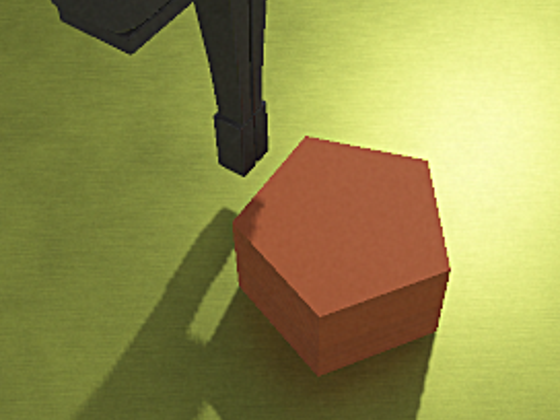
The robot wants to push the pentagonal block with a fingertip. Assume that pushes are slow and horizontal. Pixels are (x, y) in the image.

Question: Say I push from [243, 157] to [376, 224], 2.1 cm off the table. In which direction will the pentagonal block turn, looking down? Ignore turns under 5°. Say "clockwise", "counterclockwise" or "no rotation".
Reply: clockwise
